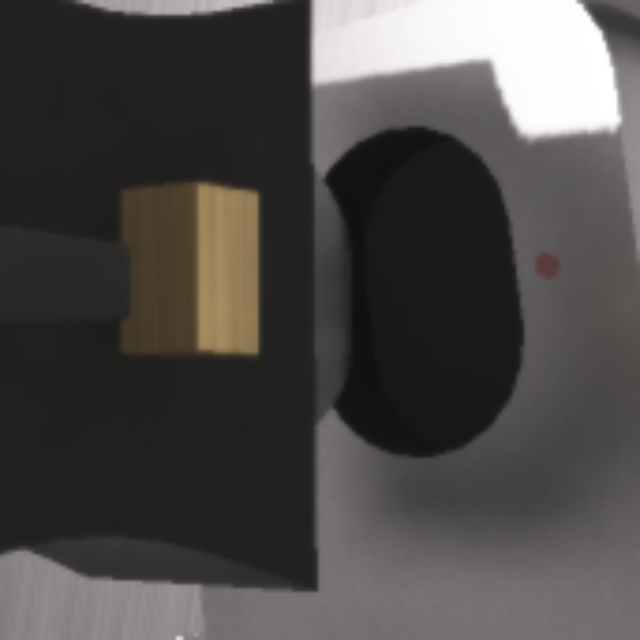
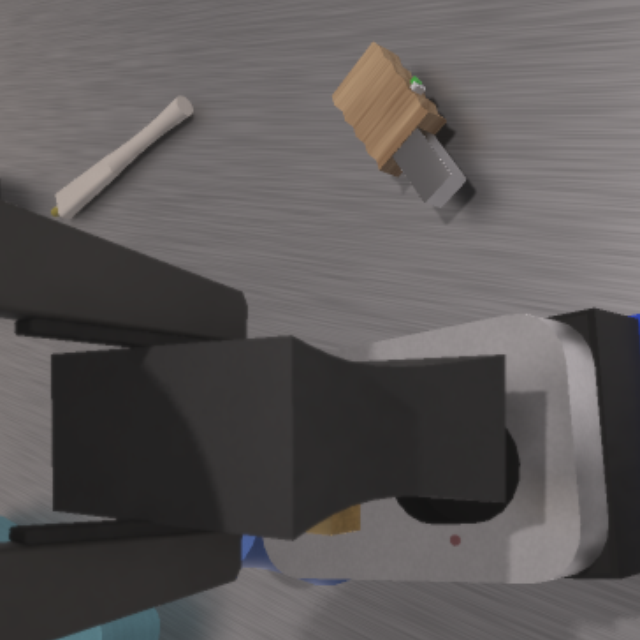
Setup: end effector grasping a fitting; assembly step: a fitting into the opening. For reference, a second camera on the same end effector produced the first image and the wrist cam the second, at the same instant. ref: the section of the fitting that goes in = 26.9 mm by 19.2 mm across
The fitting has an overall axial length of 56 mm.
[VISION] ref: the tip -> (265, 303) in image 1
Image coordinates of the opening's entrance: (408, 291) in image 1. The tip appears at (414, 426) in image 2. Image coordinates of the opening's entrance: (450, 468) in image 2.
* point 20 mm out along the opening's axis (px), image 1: (264, 283)
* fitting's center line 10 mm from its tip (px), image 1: (191, 295)
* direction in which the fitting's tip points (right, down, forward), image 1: [0.65, 0.06, 0.76]
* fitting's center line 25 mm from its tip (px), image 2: (320, 429)
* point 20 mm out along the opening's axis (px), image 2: (381, 471)
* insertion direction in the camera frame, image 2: [0.68, 0.01, 0.74]
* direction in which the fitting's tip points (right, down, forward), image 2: [0.65, -0.02, 0.76]
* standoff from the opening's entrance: 9.9 mm
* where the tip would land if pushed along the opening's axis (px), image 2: (446, 426)
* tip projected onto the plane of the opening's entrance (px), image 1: (333, 306)
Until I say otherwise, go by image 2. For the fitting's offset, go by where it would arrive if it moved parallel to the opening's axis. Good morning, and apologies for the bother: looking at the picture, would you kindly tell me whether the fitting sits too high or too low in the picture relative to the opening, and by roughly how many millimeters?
Too high, by 7.3 mm
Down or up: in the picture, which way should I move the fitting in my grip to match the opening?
down
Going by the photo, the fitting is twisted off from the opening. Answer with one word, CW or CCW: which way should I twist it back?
CCW
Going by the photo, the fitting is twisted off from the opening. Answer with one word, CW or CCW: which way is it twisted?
CW
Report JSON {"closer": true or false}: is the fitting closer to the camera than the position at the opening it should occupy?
{"closer": false}
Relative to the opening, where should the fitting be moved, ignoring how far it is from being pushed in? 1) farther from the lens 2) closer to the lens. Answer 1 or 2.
2
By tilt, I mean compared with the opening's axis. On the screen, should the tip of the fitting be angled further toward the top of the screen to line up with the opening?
No
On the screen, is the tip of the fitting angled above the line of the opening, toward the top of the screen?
Yes
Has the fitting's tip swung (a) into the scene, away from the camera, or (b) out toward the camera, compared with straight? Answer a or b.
a
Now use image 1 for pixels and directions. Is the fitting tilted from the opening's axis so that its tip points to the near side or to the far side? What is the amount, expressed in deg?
far side, 1.4°
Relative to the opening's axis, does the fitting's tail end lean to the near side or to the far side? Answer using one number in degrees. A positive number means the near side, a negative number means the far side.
1.4
